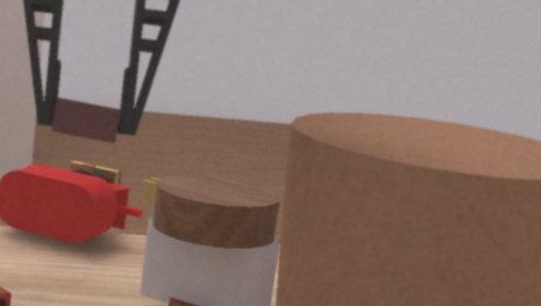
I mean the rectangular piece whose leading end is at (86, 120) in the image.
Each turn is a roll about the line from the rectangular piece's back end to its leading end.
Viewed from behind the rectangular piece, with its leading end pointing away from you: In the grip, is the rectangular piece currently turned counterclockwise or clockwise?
Counterclockwise
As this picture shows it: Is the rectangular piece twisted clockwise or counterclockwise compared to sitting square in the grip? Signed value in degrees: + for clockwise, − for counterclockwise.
4.6
